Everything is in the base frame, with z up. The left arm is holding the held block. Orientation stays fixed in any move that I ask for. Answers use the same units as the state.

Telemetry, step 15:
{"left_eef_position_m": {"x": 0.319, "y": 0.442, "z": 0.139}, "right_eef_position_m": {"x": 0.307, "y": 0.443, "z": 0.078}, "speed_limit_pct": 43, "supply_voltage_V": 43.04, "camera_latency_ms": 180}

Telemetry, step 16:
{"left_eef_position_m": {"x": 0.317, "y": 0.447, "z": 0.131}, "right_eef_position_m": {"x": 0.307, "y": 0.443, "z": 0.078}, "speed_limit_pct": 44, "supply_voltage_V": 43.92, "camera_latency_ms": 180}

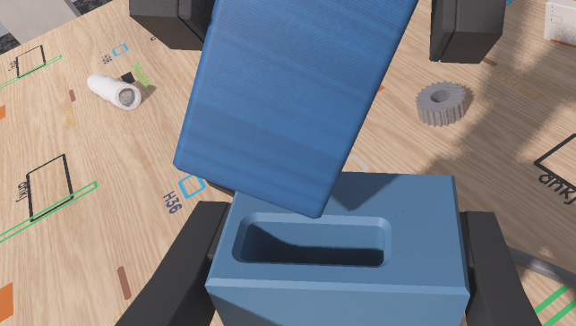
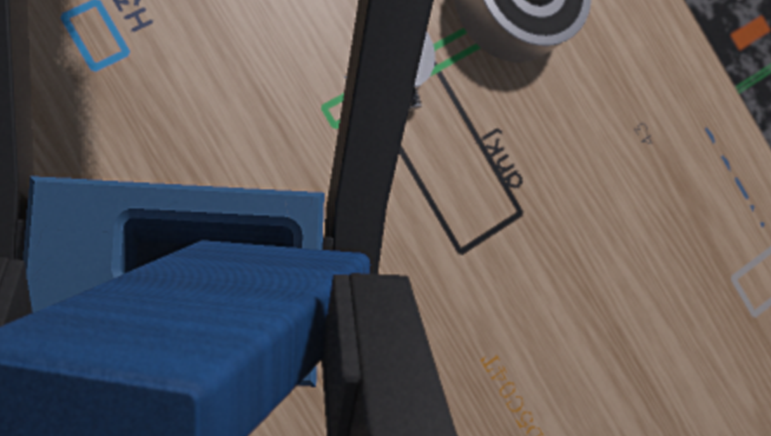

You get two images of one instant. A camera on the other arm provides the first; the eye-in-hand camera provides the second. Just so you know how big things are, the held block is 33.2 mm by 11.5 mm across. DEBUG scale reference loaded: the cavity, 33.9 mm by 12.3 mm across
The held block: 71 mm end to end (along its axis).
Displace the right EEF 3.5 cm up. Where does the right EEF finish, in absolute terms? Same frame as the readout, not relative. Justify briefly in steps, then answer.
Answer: Now at {"x": 0.307, "y": 0.443, "z": 0.078}
Move by {"x": 0.000, "y": 0.000, "z": 0.035}
x: 0.307 + 0.000 = 0.307
y: 0.443 + 0.000 = 0.443
z: 0.078 + 0.035 = 0.113
=> {"x": 0.307, "y": 0.443, "z": 0.113}
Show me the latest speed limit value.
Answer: 44%
